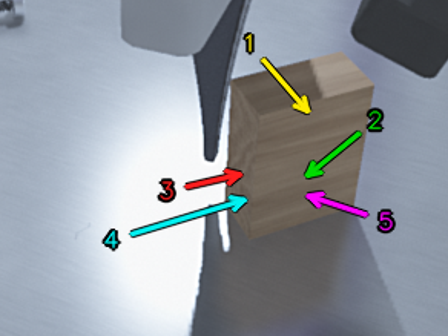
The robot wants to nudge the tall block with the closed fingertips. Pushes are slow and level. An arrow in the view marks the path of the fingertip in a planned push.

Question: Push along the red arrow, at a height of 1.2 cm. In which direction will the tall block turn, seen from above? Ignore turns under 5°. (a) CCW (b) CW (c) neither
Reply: b
